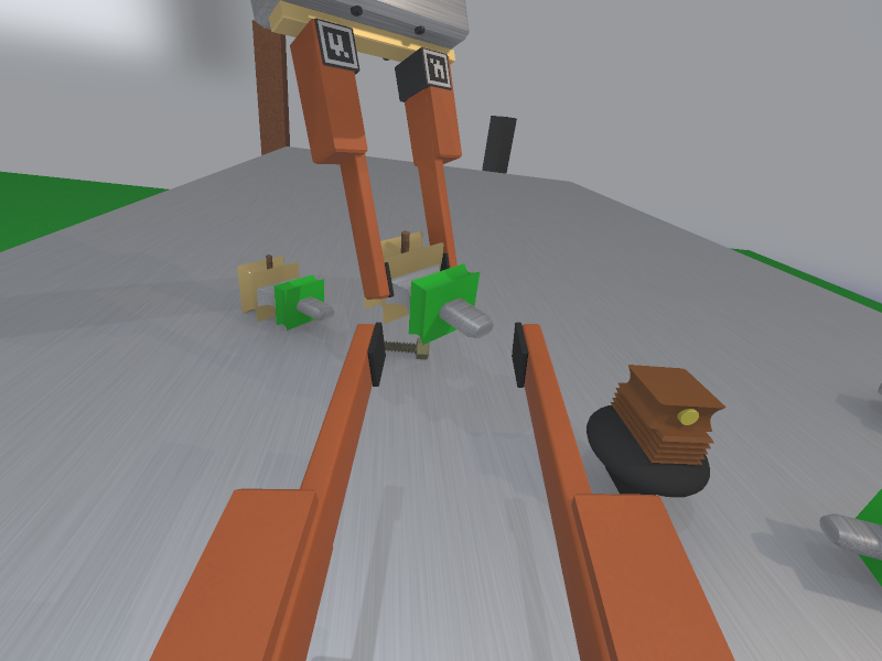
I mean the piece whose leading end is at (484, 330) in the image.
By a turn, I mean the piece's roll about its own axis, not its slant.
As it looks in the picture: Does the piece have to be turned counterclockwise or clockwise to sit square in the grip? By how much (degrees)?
7° clockwise

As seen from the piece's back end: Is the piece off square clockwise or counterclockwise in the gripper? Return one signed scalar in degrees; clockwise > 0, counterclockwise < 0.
7

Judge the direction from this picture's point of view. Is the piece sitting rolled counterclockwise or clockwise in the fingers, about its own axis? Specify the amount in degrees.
7° counterclockwise
